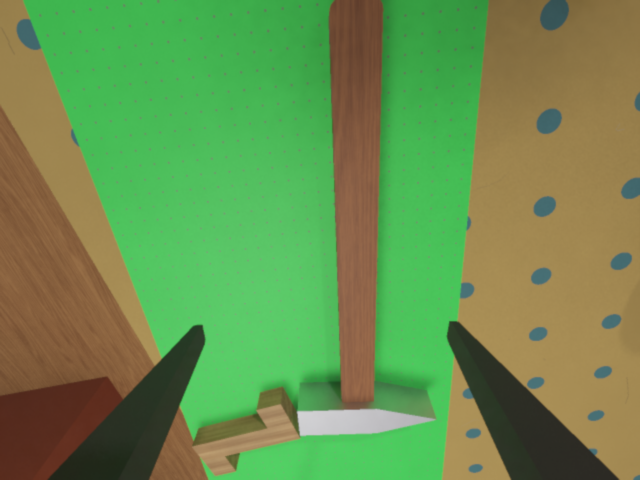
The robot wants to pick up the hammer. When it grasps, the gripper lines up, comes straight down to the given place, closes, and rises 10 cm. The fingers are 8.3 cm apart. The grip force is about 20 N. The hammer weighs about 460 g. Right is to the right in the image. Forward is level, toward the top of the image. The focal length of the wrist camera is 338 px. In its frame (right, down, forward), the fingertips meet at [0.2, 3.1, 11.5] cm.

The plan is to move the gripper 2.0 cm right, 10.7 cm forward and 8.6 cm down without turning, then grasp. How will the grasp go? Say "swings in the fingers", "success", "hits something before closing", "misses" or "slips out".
swings in the fingers
